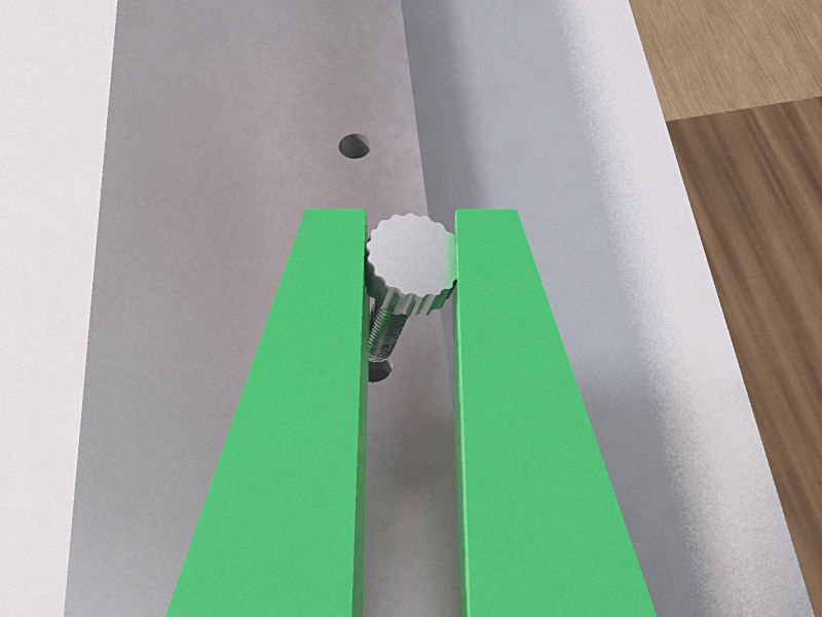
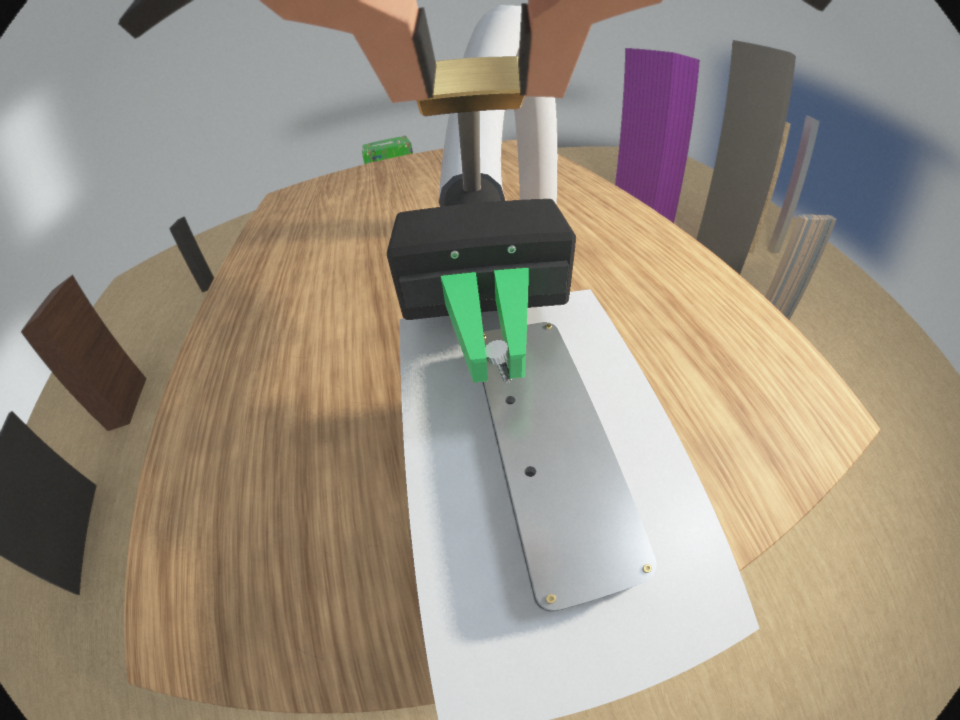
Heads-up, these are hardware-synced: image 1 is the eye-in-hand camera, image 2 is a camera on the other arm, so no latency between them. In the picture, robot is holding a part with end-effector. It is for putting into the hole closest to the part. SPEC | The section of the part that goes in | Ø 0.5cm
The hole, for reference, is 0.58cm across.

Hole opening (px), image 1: (373, 365)
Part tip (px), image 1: (375, 347)
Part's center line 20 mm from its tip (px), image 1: (408, 271)
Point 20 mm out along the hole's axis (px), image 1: (368, 294)
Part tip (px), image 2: (507, 379)
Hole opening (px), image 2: (510, 400)
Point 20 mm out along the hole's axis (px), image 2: (510, 376)
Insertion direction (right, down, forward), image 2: [0.06, 0.68, 0.73]
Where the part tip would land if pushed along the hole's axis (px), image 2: (507, 394)
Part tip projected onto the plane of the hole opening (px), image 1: (377, 389)
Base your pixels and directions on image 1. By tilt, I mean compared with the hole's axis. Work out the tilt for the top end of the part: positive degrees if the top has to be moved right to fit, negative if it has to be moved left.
-13°
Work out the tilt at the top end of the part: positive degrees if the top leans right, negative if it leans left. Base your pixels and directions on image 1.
+13°
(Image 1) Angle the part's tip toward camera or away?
toward
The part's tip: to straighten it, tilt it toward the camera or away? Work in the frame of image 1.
Toward, by 2°.
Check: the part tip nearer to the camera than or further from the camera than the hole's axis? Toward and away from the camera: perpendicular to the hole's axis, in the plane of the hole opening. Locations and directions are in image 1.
Nearer
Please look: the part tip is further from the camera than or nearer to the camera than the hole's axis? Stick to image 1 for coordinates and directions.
Nearer
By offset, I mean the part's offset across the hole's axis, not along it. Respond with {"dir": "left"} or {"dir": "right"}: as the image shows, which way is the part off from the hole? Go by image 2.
{"dir": "left"}
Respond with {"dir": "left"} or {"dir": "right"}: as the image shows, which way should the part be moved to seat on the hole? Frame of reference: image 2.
{"dir": "right"}
